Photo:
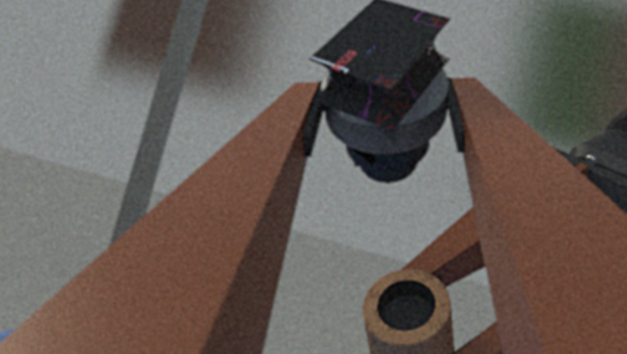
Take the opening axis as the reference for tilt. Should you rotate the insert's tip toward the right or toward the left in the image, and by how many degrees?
Toward the right, 3°
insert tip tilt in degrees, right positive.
-3
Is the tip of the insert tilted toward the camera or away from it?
away
